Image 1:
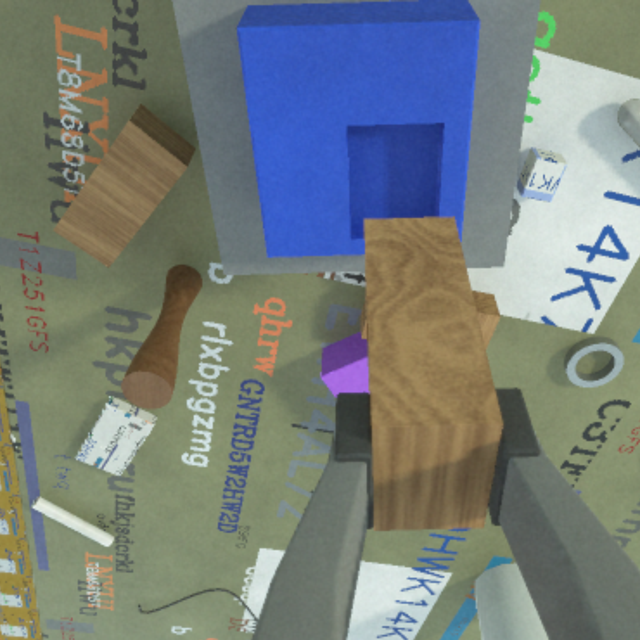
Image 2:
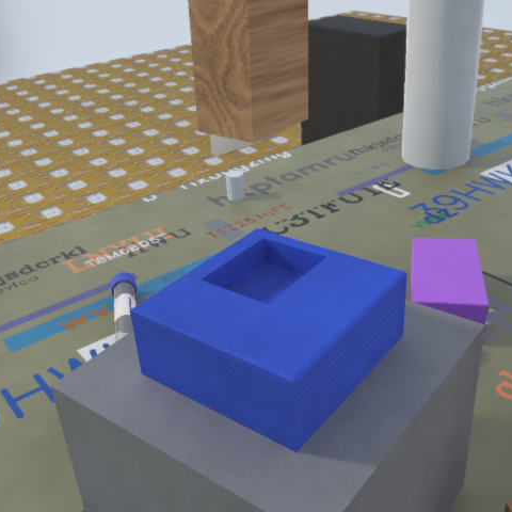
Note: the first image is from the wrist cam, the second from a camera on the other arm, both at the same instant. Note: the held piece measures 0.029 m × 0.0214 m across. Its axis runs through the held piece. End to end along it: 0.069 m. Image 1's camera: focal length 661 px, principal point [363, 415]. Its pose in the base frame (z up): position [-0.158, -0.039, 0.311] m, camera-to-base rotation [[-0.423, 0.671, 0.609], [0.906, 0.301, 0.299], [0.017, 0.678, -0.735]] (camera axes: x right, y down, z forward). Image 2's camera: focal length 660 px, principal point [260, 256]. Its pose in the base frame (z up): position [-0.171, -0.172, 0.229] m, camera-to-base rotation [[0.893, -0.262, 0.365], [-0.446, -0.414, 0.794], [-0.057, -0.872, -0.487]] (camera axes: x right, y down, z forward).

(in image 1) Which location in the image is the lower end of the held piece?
[407, 270]
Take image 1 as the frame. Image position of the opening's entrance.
[394, 184]
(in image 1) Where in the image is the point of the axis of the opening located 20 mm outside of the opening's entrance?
[398, 213]
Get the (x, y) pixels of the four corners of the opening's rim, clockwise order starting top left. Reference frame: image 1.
[346, 125], [444, 122], [437, 236], [350, 239]
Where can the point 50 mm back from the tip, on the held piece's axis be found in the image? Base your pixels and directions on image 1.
[424, 409]
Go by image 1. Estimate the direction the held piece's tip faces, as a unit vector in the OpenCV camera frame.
[-0.02, -0.71, 0.71]
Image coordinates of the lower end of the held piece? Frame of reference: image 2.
[254, 125]
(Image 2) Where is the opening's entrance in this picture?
[265, 268]
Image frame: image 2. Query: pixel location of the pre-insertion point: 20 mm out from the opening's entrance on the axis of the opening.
[261, 217]
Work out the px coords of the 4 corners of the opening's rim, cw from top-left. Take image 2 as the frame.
[200, 279], [263, 237], [326, 257], [266, 304]
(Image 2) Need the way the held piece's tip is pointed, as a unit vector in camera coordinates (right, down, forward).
[0.03, 0.89, 0.46]
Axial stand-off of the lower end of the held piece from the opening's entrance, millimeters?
52.0 mm
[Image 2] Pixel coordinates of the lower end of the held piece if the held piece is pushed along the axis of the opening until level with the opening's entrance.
[263, 268]
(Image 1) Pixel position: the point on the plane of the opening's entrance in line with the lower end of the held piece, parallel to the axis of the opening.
[396, 183]
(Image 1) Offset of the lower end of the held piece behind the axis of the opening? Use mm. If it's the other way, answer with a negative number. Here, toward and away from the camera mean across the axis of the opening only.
-0.2
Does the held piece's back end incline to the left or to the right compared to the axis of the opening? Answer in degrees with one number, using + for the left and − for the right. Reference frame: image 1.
0
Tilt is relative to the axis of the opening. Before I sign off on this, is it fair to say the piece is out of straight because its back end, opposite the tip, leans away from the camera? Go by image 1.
Yes
